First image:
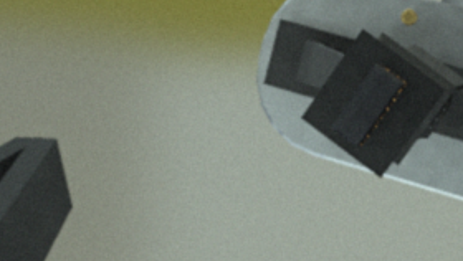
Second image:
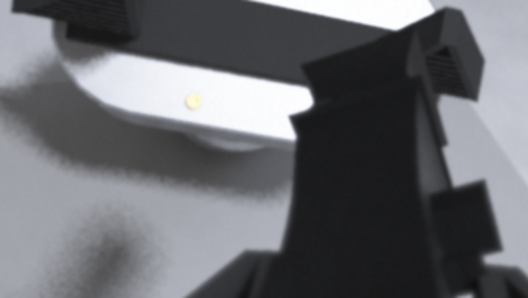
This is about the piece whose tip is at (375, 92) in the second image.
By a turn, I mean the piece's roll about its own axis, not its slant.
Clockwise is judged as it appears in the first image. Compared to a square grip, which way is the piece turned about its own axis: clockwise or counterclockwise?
Clockwise

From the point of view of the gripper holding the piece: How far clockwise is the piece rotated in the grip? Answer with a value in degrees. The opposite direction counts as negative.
-21

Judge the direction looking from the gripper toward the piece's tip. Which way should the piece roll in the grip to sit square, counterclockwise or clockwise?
Clockwise

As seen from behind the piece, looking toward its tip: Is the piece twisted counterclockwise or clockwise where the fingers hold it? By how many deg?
21° counterclockwise
